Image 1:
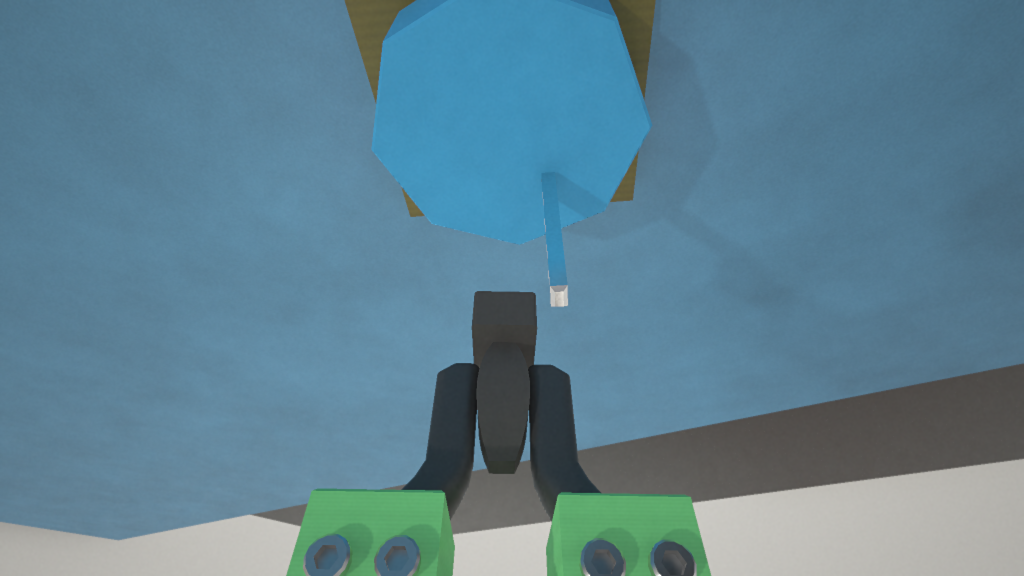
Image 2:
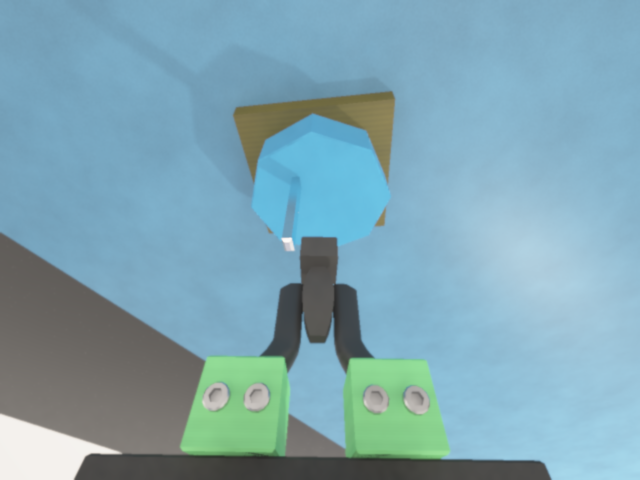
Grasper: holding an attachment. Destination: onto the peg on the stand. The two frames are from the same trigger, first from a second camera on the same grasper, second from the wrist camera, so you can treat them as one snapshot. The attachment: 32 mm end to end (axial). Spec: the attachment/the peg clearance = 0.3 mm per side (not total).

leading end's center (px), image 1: (504, 315)
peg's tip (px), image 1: (559, 299)
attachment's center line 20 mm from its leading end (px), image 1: (503, 399)
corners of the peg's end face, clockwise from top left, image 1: (554, 292), (563, 291), (563, 306), (555, 306)
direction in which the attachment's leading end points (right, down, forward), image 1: [0.01, -0.70, 0.71]
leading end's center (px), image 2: (319, 251)
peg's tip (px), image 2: (287, 246)
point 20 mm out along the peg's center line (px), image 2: (281, 291)
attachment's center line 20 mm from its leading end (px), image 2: (318, 300)
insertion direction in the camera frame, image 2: [0.01, -0.69, 0.73]
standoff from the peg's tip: 3.5 mm
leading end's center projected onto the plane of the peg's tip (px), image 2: (319, 244)
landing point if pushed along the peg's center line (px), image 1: (504, 303)
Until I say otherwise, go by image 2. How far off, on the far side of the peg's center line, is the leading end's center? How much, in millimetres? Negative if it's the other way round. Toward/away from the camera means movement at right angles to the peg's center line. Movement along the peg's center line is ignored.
-2.4
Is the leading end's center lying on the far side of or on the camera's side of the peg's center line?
camera's side
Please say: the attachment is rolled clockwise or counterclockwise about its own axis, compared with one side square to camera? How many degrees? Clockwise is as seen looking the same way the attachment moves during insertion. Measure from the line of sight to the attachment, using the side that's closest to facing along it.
0.0°
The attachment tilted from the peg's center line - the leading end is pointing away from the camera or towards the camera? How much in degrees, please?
1.2° towards
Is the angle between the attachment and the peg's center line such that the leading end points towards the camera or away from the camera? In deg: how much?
1.2° towards
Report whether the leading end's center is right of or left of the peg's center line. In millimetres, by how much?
11.3 mm right
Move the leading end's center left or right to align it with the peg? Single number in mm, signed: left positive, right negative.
11.3
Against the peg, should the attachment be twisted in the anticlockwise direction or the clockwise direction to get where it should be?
anticlockwise
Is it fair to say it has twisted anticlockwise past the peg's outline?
No
